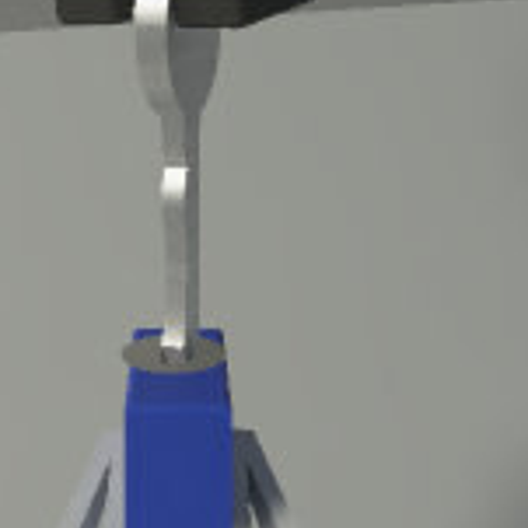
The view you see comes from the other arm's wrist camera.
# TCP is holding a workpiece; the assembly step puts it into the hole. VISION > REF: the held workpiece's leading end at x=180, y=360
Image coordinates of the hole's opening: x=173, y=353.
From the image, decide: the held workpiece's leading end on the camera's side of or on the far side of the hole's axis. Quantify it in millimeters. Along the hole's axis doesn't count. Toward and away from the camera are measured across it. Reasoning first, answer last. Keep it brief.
Leading end at x=180, y=360, hole at x=173, y=353
Gap along the axis ≈ 0.2 mm
Pushed straight in, it lands at x=180, y=362
Its miss has a component of 8.9 px towards the camera
Scale that way ≈ 2.93 px/mm
Offset = 8.9 / 2.93 = 3.0 mm
=> Camera's side, 3.0 mm
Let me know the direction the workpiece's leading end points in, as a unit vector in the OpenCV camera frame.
[0.00, 0.99, 0.13]
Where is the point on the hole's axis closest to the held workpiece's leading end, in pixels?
x=173, y=351
